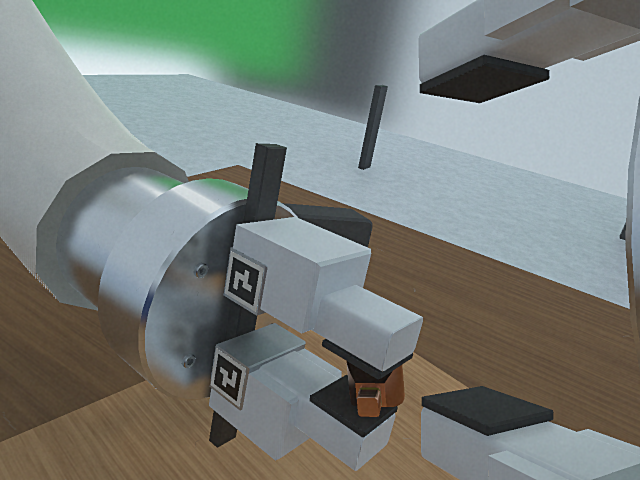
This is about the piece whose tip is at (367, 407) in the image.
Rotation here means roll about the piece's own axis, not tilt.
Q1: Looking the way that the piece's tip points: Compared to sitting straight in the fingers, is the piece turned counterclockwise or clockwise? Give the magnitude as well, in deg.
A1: clockwise, 18°
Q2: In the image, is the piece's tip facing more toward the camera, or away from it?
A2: toward
